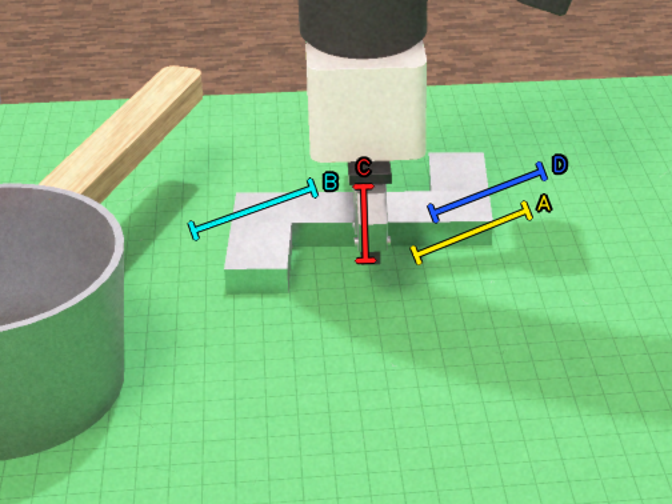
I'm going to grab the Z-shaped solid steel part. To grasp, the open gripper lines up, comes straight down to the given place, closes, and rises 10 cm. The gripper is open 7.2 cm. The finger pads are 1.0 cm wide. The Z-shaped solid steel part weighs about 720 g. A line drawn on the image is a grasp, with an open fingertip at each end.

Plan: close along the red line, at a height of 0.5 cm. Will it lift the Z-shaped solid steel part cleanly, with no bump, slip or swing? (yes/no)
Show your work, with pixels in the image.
Open fingertips: (363, 186) and (365, 260)
Way in: clear.
The fingers overlap it by 0.9 cm from their tips.
Width at the pads: 2.9 cm
Once gripped, the pads press on it head-on.
Weight: about 720 g
Center of mass: (362, 218), 0.1 cm horizontally from the middle of where it's gripped
The pads can hold that.
Answer: yes
